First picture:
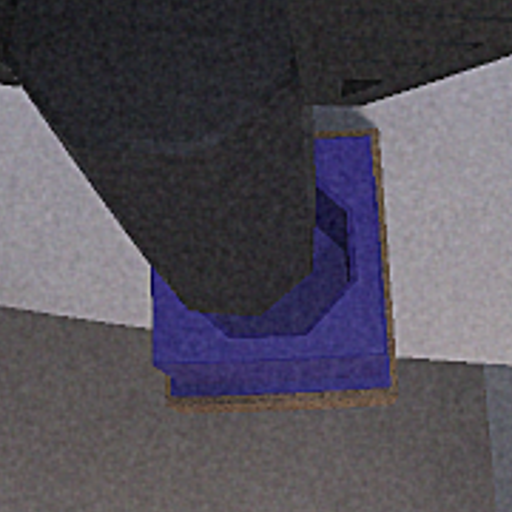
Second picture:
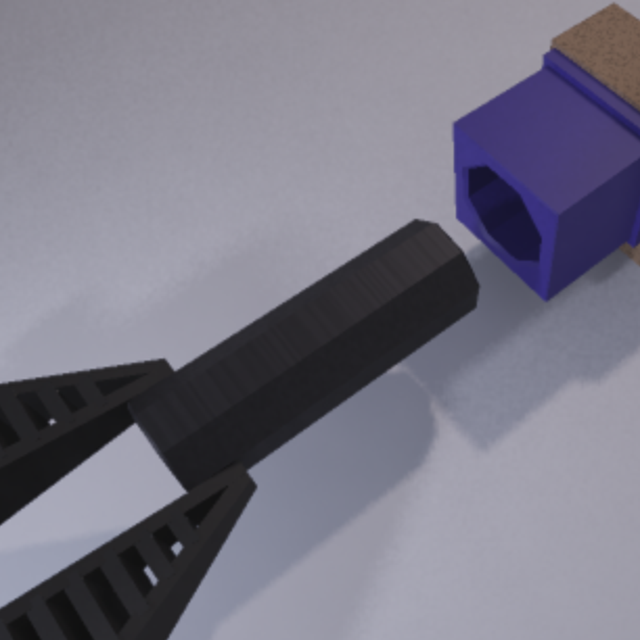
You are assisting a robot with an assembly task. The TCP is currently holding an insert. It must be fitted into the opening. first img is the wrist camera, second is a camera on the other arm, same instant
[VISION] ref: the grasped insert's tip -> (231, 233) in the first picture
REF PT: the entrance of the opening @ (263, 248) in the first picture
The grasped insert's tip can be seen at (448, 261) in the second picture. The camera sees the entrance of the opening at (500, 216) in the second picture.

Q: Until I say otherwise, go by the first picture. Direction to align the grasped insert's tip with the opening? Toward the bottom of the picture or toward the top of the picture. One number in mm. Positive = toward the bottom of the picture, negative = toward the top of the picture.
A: -2

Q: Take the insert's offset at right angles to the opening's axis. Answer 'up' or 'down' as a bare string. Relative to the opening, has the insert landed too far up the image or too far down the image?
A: down

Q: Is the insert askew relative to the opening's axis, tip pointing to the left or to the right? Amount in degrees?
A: 1 deg left

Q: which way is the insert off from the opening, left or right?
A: left
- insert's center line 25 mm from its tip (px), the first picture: (214, 184)
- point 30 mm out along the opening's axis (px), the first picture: (248, 197)
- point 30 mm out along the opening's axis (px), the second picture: (404, 282)
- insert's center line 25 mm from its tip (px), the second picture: (360, 320)
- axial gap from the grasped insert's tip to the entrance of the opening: 19 mm
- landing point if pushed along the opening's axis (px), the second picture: (509, 219)
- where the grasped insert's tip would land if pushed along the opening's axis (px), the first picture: (243, 262)
